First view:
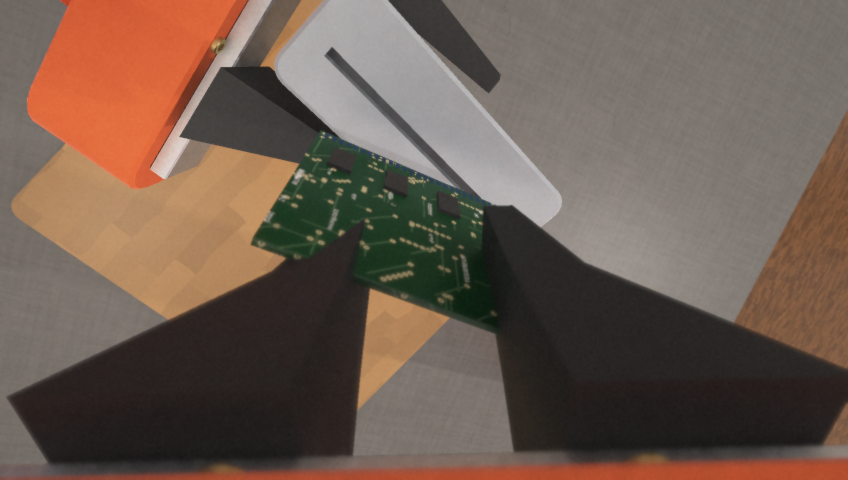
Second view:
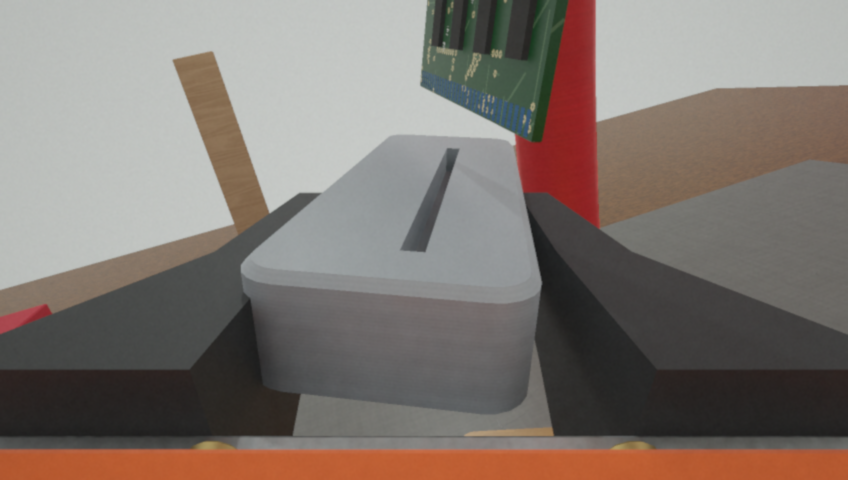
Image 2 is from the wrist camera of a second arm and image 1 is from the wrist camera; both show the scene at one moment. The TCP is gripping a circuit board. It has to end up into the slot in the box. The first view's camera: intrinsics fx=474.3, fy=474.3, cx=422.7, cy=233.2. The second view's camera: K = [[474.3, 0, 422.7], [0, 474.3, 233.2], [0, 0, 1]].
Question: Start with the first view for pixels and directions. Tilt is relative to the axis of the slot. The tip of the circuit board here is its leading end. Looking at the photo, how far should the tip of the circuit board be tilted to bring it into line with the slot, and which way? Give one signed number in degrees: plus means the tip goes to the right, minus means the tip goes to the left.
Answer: -4°
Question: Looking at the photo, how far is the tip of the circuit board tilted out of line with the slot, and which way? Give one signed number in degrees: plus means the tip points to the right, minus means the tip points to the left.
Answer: 4°
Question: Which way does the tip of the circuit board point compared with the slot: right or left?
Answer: Right
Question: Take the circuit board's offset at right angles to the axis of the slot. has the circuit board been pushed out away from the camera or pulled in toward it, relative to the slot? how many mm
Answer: pushed out away from the camera, 9.1 mm
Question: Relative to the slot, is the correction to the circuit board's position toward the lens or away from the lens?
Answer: Toward the lens
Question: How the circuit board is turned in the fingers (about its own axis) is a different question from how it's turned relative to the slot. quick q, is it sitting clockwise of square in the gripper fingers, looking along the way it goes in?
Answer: yes
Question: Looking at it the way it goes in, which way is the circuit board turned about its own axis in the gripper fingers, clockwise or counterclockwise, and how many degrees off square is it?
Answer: 26° clockwise
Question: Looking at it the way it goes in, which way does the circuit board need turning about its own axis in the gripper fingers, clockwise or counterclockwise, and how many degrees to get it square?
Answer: 26° counterclockwise
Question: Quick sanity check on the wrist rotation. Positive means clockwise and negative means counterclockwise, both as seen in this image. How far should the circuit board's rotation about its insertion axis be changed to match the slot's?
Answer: 22°
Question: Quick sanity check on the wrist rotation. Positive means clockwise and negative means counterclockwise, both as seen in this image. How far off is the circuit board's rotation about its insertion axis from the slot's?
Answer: -22°
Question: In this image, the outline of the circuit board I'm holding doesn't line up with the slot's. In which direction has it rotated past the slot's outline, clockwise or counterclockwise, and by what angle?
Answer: Counterclockwise, 22°.
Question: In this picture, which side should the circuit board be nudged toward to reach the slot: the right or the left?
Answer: It should be nudged toward the left.
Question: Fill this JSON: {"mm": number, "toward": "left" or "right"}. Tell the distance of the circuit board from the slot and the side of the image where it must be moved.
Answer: {"mm": 2.3, "toward": "left"}
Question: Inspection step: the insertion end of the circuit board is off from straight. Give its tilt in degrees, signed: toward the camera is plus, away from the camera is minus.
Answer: 2°
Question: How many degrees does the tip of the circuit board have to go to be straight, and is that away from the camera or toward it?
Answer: 2°, away from the camera
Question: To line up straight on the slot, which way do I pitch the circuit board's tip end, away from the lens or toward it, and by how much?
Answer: Away from the lens, 2°
